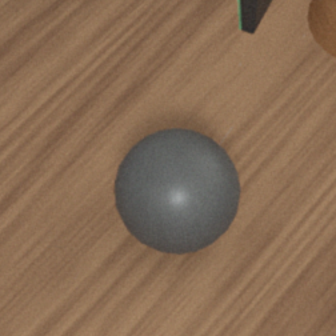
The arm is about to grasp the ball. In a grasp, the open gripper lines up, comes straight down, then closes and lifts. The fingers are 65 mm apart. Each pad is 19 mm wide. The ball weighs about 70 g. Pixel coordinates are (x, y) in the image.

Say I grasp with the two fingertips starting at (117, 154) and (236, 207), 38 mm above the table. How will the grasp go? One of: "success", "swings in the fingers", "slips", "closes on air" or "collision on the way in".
success
